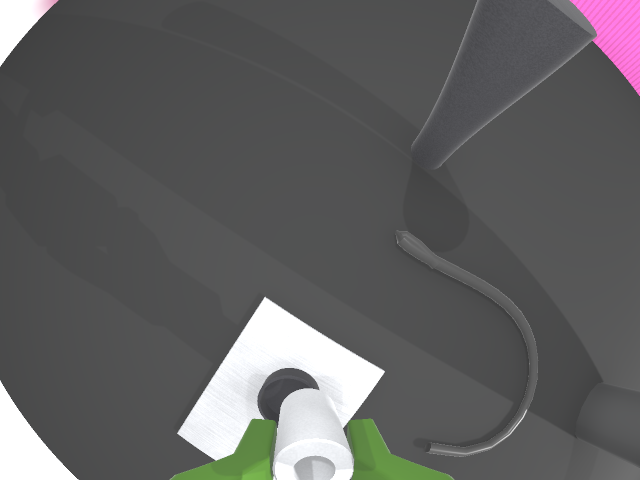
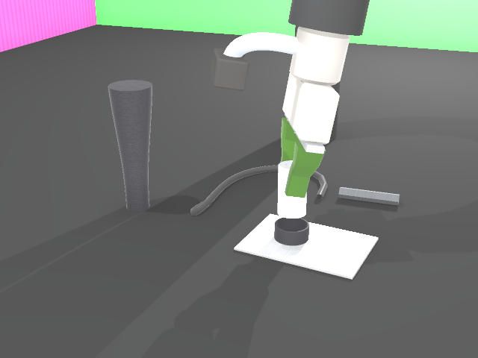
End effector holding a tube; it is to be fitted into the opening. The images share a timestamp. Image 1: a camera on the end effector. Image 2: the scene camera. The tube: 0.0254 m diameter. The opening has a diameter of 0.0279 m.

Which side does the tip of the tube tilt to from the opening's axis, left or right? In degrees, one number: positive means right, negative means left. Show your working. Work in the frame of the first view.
Tip at (307, 412)
30 mm back along its center line: (311, 446)
If it were straight, that would be at (306, 446)
The difference has a component of 4.6 px right
At about 2.81 px/mm, that's 4.6 / 2.81 = 1.6 mm
Its back end leans asin(1.6 / 30) = 3° that way, so its tip points left
Answer: -3
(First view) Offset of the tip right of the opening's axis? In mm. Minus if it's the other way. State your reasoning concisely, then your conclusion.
Tip at (307, 412), opening at (288, 404)
Gap along the axis ≈ 6.3 mm
Pushed straight in, it lands at (308, 407)
Its miss has a component of 19.7 px right
Scale that way ≈ 2.09 px/mm
Offset = 19.7 / 2.09 = 9.4 mm
Answer: 9.4
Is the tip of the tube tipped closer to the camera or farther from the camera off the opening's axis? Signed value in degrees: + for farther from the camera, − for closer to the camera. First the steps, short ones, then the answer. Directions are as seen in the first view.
If it were straight, the tube would be seen about 26° from end-on
It's seen about 26° from end-on
Its back end leans 26 - 26 = 0°
Answer: 0
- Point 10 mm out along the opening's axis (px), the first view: (286, 413)
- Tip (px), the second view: (291, 212)
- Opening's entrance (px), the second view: (291, 224)
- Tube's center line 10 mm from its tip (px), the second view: (291, 202)
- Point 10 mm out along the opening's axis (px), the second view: (292, 213)
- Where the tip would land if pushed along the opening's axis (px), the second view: (291, 219)
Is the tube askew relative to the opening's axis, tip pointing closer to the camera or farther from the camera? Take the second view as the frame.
Closer
